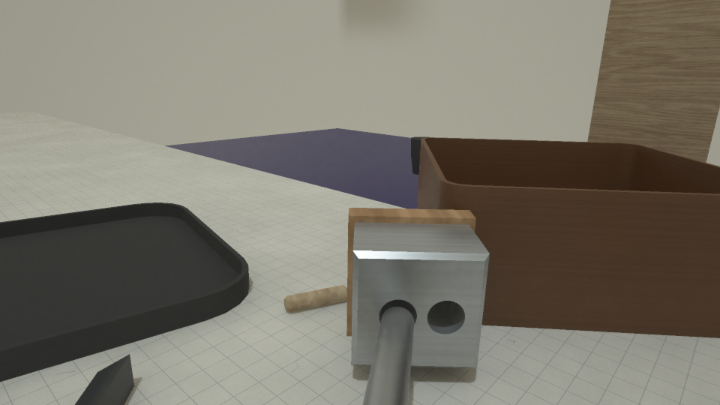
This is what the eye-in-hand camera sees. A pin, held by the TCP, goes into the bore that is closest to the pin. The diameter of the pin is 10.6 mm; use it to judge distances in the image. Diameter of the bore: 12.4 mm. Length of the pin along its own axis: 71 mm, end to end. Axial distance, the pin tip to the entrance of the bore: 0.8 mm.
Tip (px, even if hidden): (397, 320)
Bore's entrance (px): (397, 316)
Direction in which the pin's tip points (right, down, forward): [0.16, -0.26, 0.95]
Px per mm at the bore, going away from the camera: 2.7
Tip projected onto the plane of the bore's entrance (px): (397, 318)
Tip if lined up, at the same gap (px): (398, 317)

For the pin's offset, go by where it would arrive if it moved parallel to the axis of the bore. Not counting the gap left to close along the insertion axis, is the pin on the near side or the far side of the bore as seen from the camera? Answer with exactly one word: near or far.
far

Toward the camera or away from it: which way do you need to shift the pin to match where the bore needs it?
Toward

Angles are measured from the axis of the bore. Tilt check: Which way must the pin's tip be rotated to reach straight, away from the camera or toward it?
The tip must be rotated 2° toward the camera.

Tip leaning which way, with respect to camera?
Away from the camera.

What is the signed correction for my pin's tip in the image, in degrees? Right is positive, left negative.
-8°

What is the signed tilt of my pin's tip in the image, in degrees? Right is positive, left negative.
8°
